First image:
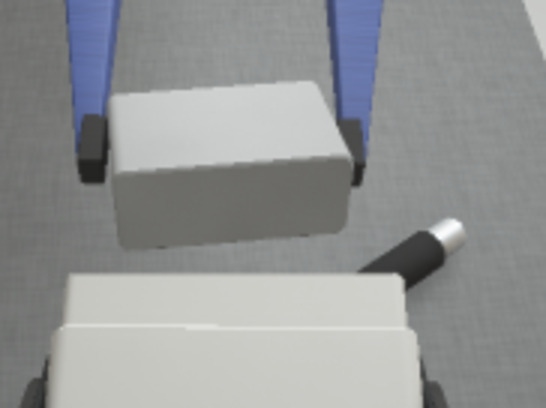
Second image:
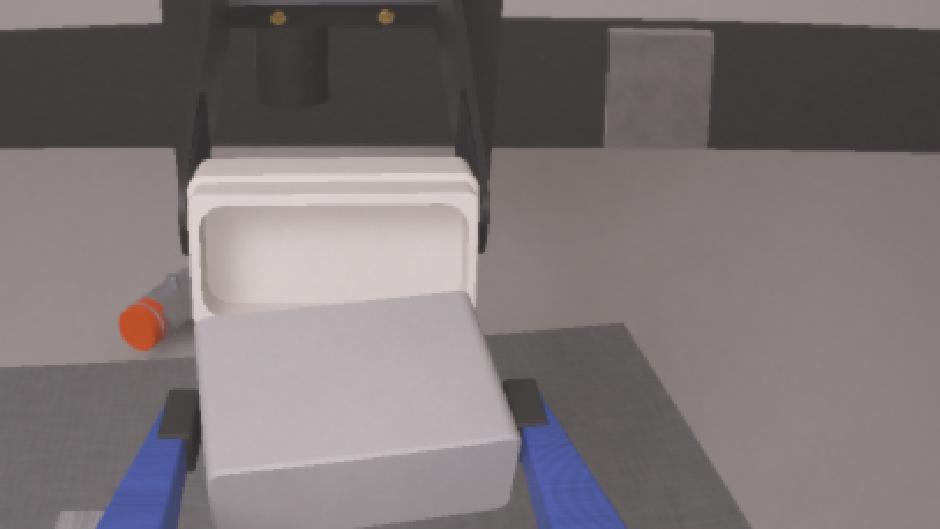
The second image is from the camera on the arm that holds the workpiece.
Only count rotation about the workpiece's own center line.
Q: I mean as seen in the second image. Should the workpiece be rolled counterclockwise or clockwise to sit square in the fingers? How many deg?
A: counterclockwise, 2 degrees

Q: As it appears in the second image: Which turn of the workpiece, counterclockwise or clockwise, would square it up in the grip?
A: counterclockwise

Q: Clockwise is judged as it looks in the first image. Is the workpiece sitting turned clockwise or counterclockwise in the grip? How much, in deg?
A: counterclockwise, 2 degrees

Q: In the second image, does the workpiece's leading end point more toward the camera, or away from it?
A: away
